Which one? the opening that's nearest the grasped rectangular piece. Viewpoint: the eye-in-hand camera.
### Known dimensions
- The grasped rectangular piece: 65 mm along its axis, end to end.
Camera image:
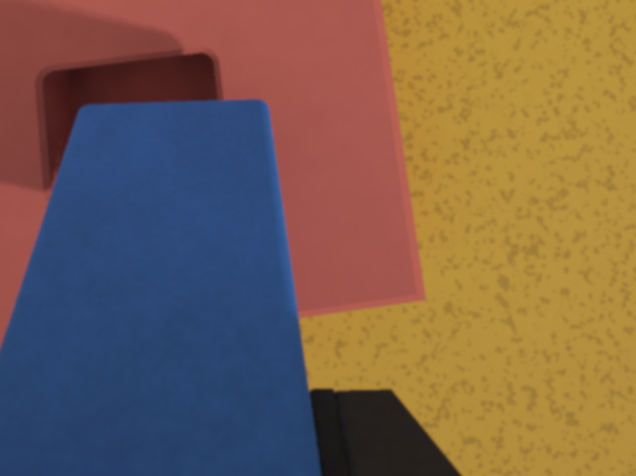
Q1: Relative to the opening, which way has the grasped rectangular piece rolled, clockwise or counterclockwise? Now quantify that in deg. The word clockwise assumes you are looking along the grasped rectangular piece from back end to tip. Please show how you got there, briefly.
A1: Across its tip, its midline runs from (83, 162) to (269, 155)
Matched to the opening, that would run from (84, 169) to (268, 148)
So it's rolled about 5° clockwise
Answer: Clockwise, 5°
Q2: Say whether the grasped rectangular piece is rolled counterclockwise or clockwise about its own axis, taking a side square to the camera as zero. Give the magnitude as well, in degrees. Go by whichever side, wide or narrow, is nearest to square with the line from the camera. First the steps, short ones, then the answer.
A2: Across its tip, its midline runs from (83, 162) to (269, 155)
Square to the camera, that would run from (83, 153) to (268, 163)
So it's rolled about 6° counterclockwise
Answer: Counterclockwise, 6°
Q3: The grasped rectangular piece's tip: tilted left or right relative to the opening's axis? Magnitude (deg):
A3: Left, 1°
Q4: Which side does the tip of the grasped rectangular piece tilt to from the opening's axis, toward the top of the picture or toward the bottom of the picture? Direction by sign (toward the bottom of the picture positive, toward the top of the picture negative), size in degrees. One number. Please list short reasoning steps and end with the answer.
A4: Tip at (176, 158)
30 mm back along its center line: (163, 331)
If it were straight, that would be at (158, 208)
The difference has a component of 134.7 px toward the bottom of the picture
At about 9.22 px/mm, that's 134.7 / 9.22 = 14.6 mm
Its back end leans asin(14.6 / 30) = 29° that way, so its tip points toward the top of the picture
Answer: -29
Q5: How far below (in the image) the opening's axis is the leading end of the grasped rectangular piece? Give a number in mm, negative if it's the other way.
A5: 4.2
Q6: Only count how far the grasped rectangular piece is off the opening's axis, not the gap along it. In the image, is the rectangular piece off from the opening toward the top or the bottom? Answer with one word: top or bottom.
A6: bottom
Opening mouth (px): (132, 126)
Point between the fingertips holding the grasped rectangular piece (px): (158, 428)
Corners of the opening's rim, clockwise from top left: (39, 72), (212, 51), (227, 180), (50, 204)
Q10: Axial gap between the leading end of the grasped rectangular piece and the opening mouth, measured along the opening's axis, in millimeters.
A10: Hard to tell when looking along the axis: about 3 to 15 mm. A side view would help.
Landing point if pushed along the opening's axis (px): (179, 151)
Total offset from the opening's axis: 9.1 mm
